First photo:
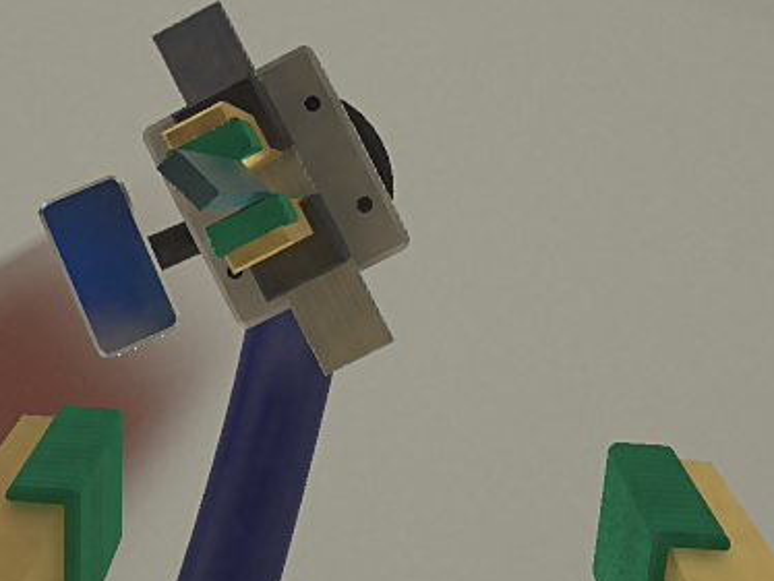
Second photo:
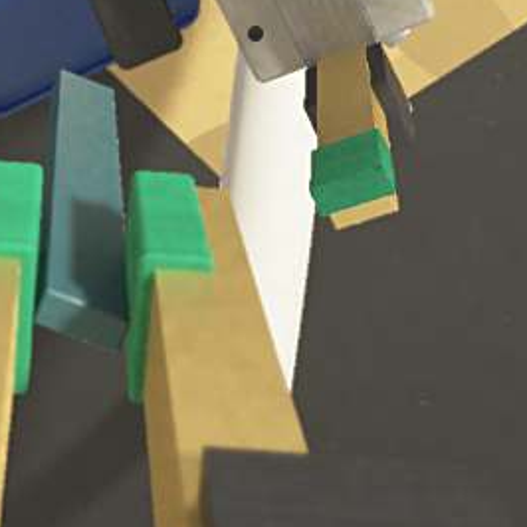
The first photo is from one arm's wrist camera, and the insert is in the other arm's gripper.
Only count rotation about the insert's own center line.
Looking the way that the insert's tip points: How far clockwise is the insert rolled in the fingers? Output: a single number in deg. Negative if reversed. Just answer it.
18
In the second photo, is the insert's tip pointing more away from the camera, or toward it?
away
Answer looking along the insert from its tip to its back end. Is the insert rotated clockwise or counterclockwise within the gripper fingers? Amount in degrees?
counterclockwise, 18°
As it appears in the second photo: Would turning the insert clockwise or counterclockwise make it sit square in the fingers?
counterclockwise
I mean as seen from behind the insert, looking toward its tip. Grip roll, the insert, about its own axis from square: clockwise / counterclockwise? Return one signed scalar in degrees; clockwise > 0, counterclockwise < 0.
18
